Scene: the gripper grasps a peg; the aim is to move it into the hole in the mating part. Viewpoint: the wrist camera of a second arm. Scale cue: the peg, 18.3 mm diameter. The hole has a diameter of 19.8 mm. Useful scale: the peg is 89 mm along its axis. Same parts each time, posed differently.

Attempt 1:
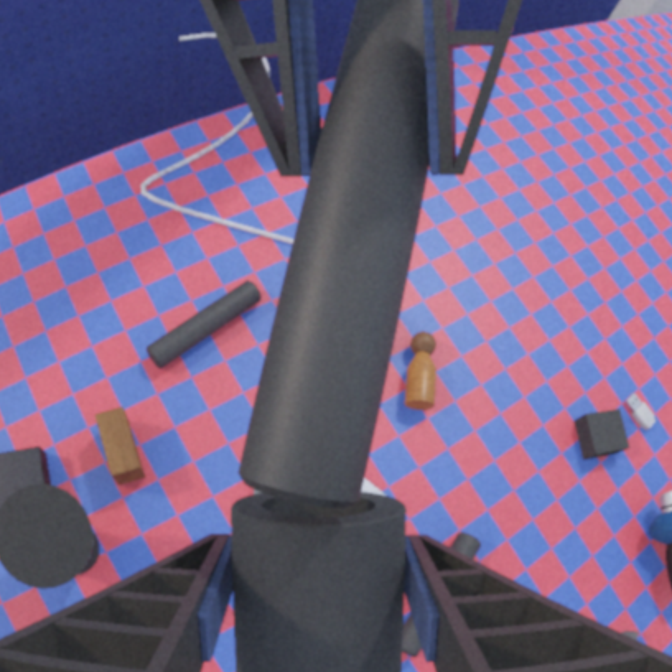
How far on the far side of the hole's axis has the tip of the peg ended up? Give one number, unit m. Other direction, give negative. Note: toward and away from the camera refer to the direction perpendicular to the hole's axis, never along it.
-0.0163
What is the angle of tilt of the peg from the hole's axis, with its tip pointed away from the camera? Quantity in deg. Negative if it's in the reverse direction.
-4
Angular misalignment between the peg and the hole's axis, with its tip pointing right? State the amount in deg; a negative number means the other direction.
-13
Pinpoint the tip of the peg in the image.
[296, 494]

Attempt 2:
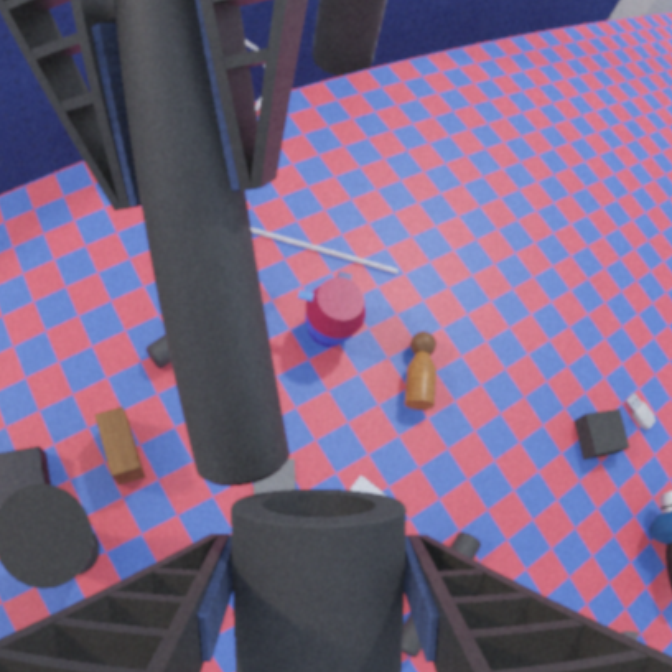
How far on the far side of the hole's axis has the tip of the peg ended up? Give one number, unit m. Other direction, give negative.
0.0119
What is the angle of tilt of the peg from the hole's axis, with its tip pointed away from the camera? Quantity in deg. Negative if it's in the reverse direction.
18
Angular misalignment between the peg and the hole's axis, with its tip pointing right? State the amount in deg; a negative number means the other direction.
10
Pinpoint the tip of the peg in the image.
[244, 466]

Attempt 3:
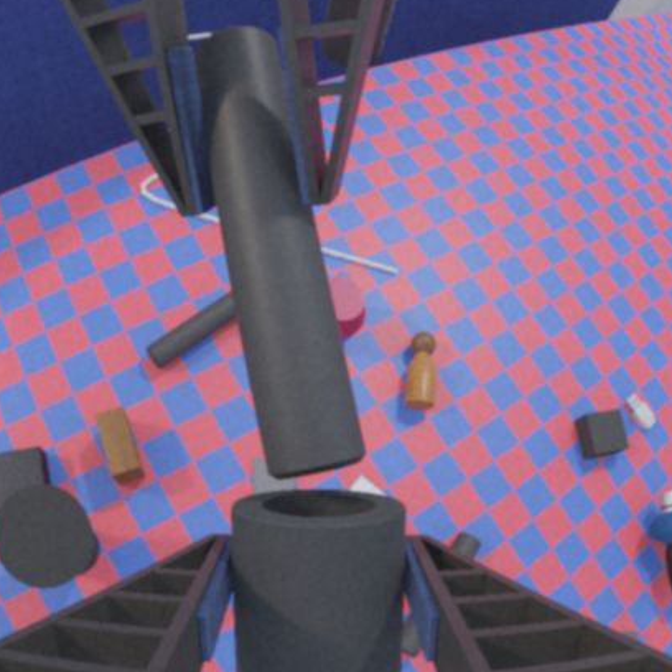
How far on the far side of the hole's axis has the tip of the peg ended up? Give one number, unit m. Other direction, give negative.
0.0049
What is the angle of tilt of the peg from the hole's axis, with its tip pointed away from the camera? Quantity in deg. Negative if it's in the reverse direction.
-5
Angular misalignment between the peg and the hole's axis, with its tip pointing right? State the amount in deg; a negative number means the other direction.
12
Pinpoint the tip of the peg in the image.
[318, 470]
